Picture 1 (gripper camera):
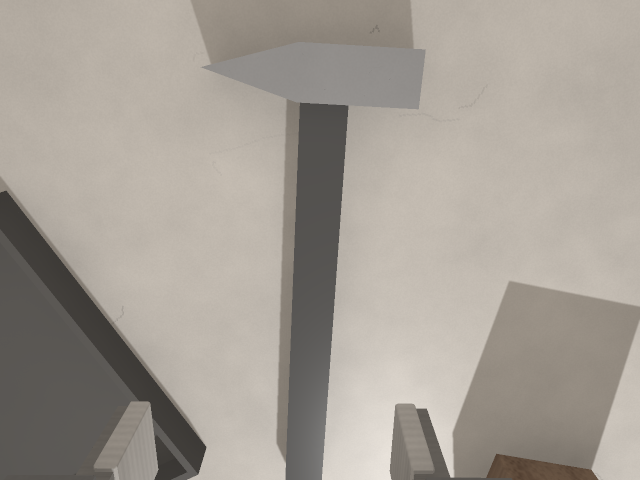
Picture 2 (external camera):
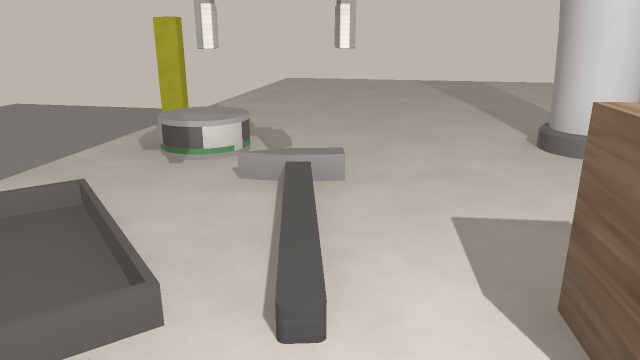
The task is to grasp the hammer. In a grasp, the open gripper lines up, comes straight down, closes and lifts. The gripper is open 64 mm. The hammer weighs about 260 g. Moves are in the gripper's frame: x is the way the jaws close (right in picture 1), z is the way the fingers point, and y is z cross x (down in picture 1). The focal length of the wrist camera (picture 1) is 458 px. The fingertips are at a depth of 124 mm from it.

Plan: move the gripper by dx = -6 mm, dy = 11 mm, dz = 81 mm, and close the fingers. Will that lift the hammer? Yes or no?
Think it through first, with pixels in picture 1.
Open fingertips: [203, 323] and [347, 325]
Their height above the table: 20 mm
Way in: clear.
Between the pads: nothing. They close 5 mm short of it.
Answer: No
